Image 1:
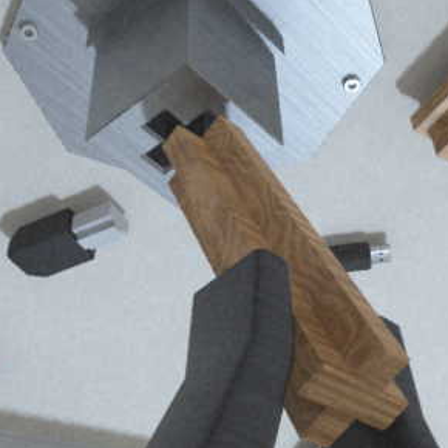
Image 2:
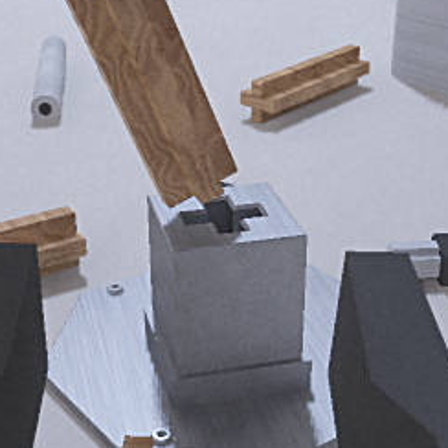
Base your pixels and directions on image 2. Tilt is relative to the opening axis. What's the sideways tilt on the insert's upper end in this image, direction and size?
Left, 20.9°
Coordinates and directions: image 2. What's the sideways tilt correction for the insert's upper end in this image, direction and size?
Right, 20.9°
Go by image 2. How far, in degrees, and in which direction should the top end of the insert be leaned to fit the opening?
20.9° to the right
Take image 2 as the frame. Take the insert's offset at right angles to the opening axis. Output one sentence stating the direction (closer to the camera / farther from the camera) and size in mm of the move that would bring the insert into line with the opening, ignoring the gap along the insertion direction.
Move it 1.8 mm farther from the camera.
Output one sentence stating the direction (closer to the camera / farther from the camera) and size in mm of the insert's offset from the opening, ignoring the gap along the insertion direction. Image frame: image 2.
The insert is 1.8 mm closer to the camera.
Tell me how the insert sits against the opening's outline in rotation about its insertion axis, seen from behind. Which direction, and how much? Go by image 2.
Counterclockwise, 7.3 degrees
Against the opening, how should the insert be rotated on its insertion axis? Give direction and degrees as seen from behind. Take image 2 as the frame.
Clockwise 7.3°
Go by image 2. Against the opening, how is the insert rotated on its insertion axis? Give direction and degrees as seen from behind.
Anticlockwise 7.3°
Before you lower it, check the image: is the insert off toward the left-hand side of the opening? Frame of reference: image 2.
Yes
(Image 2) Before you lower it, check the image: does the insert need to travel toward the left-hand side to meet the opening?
No
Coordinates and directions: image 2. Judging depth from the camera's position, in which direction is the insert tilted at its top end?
Toward the camera's position
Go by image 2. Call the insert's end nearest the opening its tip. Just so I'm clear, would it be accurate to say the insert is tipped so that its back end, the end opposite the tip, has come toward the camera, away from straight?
Yes
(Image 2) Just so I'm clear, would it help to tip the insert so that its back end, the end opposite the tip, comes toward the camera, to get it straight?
No
